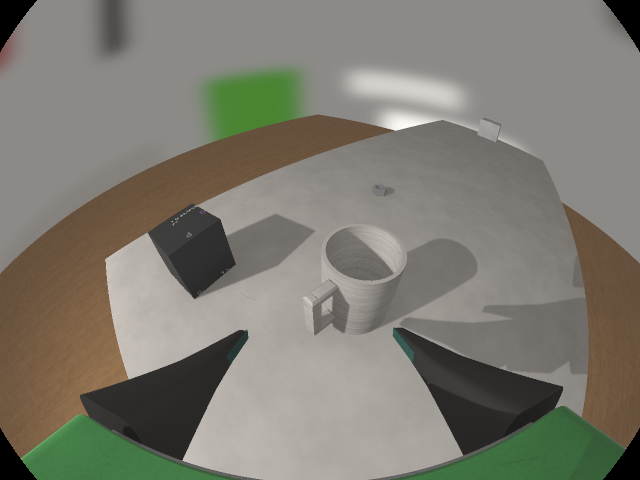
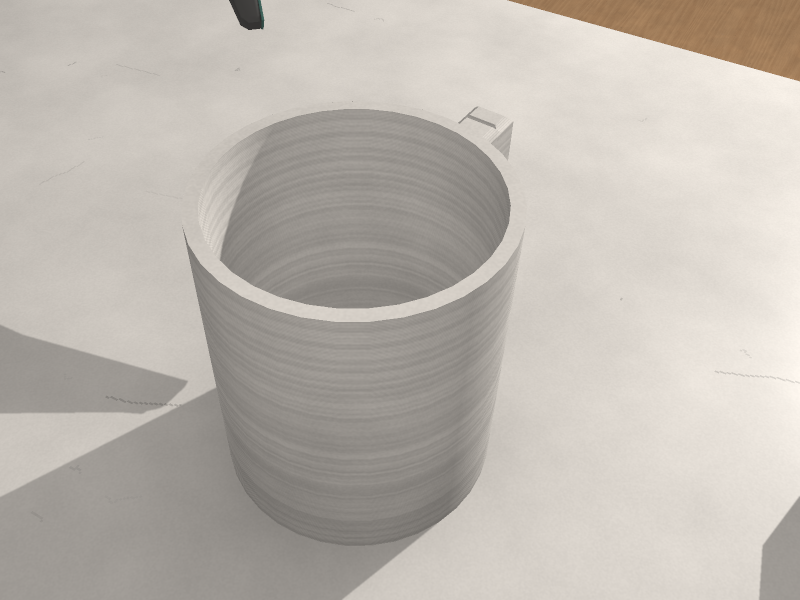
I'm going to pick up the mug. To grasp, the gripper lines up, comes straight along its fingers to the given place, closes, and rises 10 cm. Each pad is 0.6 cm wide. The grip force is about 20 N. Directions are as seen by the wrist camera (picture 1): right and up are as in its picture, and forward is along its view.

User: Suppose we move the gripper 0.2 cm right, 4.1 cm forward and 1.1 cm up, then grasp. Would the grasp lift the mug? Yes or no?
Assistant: No
